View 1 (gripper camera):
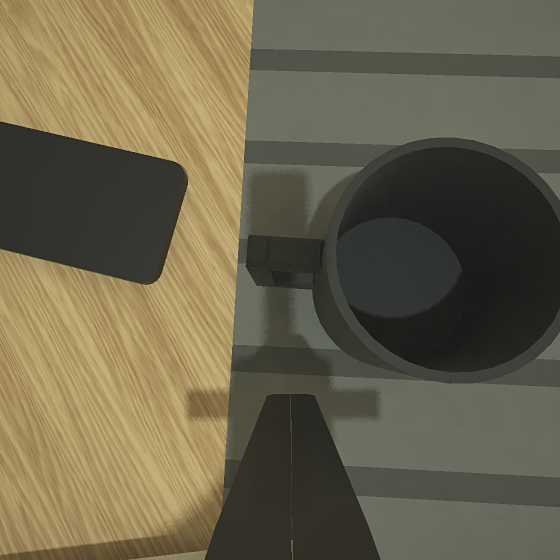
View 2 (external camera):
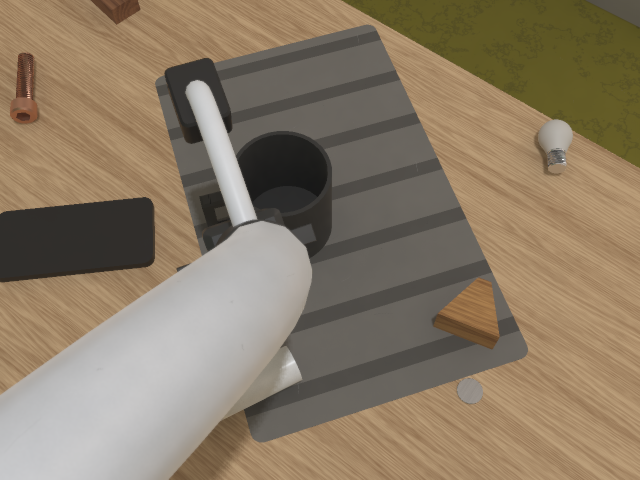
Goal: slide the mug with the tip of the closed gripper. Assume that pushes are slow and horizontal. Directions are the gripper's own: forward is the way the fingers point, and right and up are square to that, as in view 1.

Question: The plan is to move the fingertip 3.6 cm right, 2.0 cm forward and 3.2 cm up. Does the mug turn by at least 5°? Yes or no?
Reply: No
